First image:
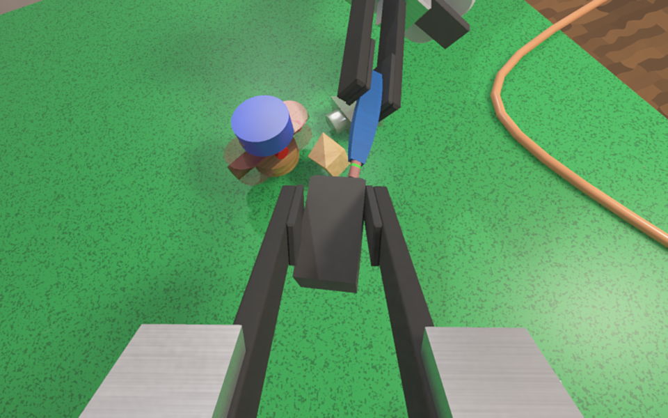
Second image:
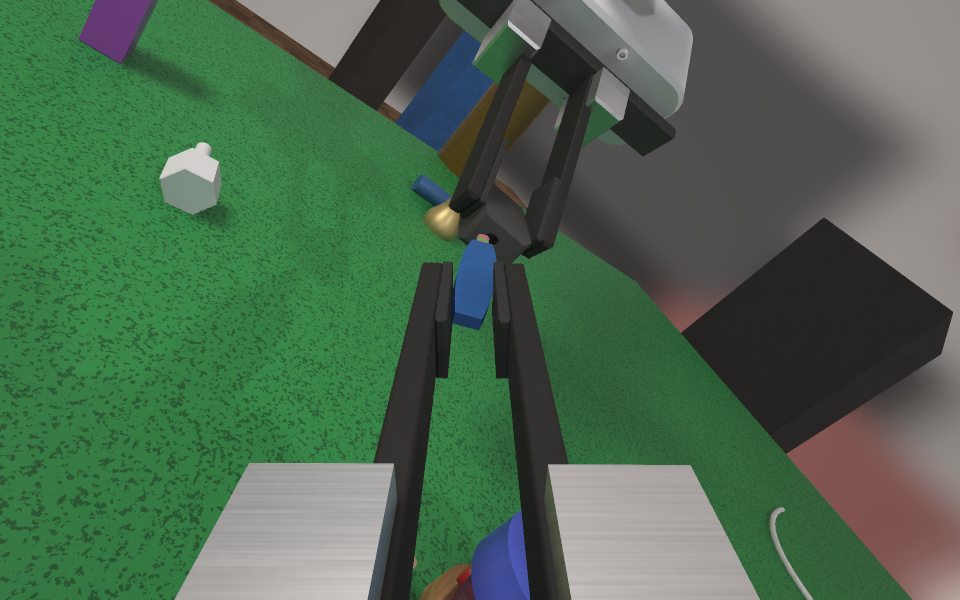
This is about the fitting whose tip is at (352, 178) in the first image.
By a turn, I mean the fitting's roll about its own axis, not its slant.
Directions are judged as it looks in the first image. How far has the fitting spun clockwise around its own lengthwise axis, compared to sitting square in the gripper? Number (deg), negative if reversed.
-14
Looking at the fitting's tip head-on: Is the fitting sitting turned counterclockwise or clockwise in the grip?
counterclockwise
